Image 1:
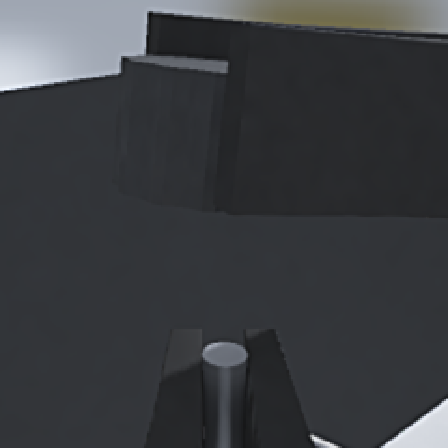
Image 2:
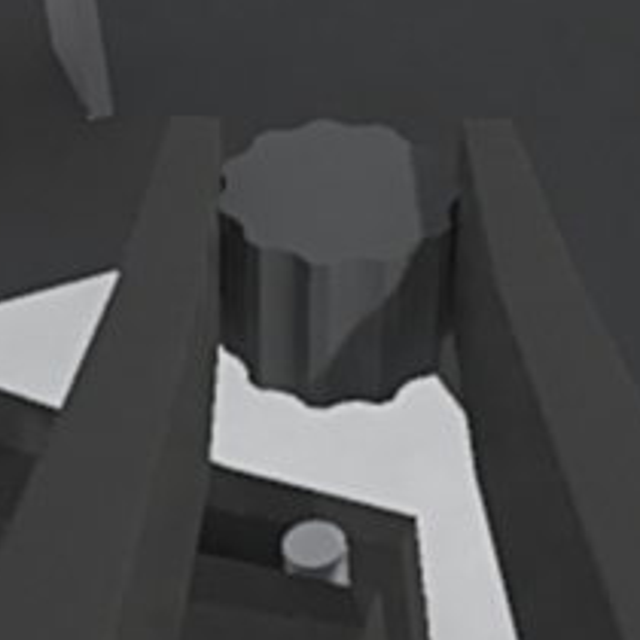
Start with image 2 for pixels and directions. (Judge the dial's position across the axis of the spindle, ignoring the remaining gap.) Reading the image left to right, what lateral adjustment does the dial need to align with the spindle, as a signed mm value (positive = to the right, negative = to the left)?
-3.8 mm

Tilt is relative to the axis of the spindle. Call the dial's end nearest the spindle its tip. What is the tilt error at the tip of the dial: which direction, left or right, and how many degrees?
Left, 5°

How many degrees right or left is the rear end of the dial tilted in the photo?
5° right.

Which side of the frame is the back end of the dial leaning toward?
Right

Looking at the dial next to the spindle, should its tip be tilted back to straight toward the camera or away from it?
Its tip should be tilted back toward the camera.

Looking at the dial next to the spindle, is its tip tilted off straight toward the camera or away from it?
Its tip is tilted off away from the camera.

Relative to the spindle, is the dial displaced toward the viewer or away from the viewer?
Away from the viewer

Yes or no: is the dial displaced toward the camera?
No

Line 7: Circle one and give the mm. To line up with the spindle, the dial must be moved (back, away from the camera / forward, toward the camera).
Forward, toward the camera, 2.3 mm
